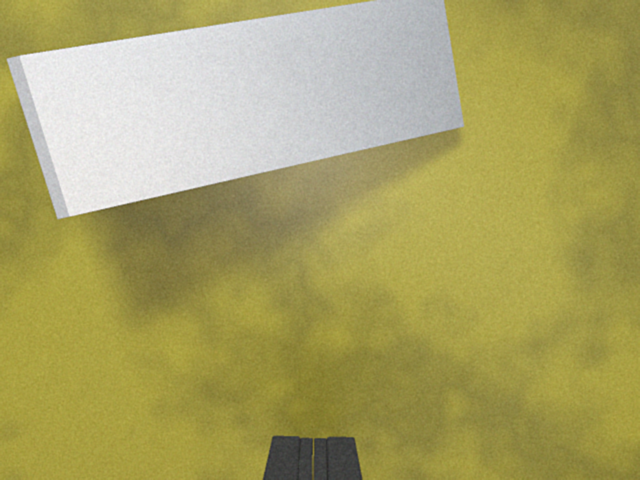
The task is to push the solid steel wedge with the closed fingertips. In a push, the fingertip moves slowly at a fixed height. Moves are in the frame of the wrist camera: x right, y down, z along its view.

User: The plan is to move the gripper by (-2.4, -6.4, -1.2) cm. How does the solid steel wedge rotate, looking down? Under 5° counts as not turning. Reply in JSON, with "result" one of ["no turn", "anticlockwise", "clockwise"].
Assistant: {"result": "clockwise"}
